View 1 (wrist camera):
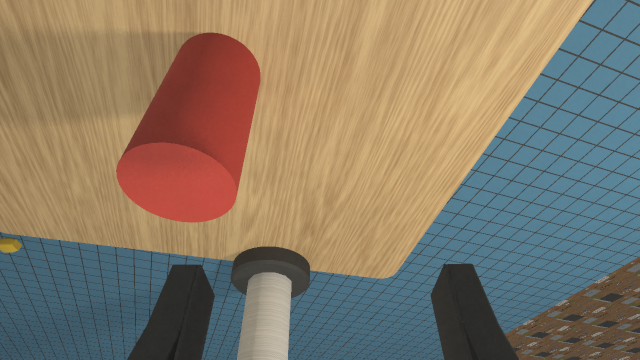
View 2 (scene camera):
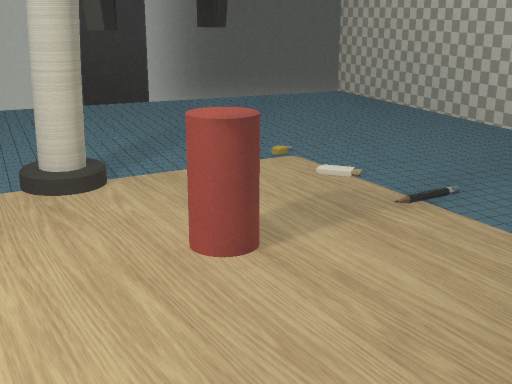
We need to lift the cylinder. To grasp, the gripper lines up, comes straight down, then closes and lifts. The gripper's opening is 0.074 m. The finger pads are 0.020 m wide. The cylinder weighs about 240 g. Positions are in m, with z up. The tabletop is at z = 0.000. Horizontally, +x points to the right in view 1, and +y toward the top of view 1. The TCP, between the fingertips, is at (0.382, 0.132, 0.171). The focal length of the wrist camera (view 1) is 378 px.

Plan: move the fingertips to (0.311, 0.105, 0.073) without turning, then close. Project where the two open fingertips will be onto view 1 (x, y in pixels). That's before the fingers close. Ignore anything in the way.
(127, 146) and (260, 146)

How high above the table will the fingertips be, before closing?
0.073 m

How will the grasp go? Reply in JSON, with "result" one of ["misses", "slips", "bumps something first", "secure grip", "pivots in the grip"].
{"result": "secure grip"}
